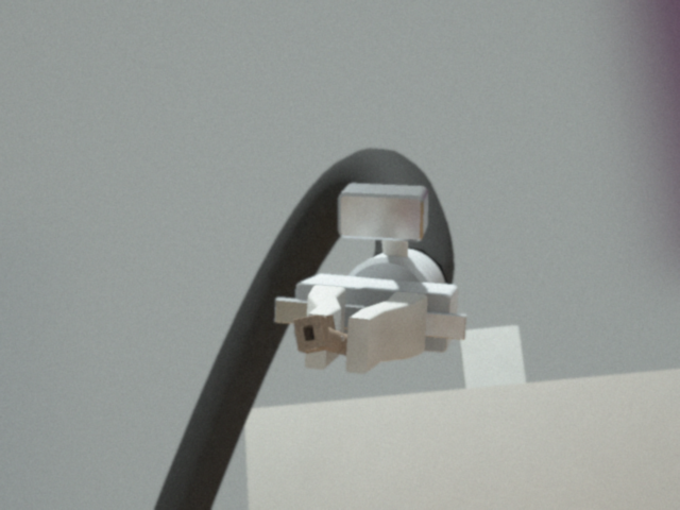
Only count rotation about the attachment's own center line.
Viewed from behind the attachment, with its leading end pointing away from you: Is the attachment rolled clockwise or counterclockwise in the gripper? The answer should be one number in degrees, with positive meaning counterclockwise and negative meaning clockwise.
-16
